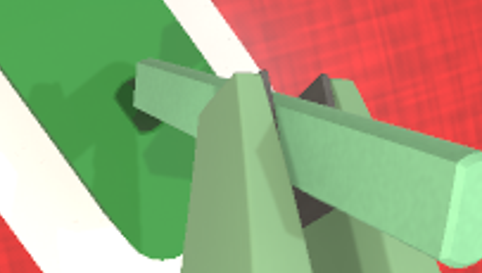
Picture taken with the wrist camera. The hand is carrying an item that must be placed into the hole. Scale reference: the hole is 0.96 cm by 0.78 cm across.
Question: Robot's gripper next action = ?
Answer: Tilt the item's tail end 8 degrees left and 8 degrees up in the image, pivoting on its tip. Turn it 40 degrees counterclockwise, as seen from its tail end. Shift the item 0.7 mm right and 3.2 mm down in the image. Then slide it straight in.
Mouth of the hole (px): (142, 104)
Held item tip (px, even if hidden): (148, 84)
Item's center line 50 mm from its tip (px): (304, 144)
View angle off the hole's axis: 10 degrees
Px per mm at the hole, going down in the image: 5.8
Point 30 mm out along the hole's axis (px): (181, 105)

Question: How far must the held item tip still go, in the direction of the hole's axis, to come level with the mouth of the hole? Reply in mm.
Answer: Hard to tell from nearly end-on: about 5 to 19 mm. A look from the side would settle it.
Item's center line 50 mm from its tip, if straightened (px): (242, 73)
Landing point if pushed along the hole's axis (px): (138, 85)
